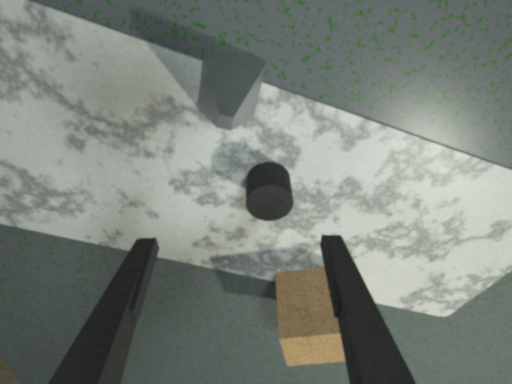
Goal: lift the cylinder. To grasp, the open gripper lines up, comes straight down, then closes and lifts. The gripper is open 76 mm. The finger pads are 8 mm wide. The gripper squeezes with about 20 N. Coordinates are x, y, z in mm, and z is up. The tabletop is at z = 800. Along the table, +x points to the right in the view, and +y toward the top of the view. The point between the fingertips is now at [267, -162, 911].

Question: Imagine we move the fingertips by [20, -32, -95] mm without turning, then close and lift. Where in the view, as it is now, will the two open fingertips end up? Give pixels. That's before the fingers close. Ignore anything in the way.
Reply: [221, 175] and [322, 173]

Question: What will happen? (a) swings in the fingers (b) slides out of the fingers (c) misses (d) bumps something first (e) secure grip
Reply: b
